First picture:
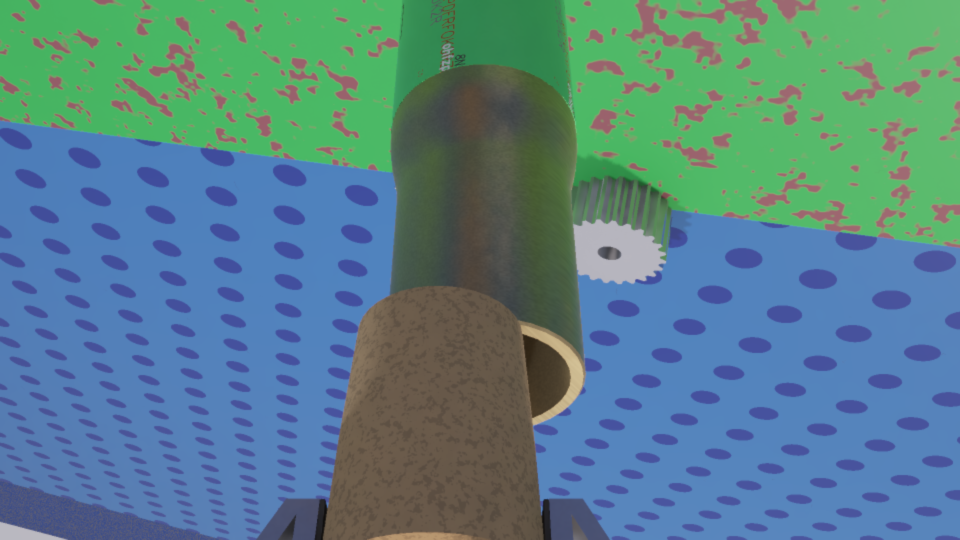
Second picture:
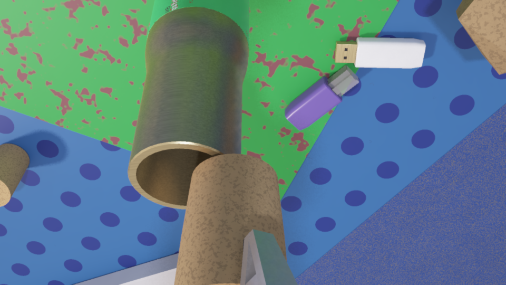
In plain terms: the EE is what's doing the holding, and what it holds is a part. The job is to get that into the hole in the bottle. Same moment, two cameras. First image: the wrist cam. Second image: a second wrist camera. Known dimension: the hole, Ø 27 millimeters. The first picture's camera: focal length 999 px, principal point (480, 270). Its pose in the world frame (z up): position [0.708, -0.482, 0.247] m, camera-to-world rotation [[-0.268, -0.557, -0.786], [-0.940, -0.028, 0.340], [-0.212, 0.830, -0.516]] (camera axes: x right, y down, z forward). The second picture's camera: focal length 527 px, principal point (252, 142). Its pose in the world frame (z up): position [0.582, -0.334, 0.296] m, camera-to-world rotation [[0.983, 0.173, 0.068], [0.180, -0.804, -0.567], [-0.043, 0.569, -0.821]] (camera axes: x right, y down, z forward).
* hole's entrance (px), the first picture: (484, 381)
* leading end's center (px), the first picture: (440, 338)
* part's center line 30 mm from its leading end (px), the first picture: (434, 528)
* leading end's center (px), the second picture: (234, 180)
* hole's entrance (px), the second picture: (184, 179)
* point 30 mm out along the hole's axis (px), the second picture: (174, 278)
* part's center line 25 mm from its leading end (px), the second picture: (232, 262)
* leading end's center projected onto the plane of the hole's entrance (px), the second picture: (234, 177)
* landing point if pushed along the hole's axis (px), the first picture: (440, 332)
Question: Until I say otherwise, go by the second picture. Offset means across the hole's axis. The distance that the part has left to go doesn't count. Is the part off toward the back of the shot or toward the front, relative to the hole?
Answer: Toward the front
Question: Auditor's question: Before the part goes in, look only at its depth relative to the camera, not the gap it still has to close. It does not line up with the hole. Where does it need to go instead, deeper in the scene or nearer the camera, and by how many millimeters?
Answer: Deeper in the scene, 2 mm
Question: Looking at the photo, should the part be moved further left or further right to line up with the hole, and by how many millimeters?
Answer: Further left, 14 mm
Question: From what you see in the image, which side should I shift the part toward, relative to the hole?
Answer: The left
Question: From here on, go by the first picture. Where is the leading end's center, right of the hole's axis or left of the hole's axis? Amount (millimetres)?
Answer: left, 7 mm
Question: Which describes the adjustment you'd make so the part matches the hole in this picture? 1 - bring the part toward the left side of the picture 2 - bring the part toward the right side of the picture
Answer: 2
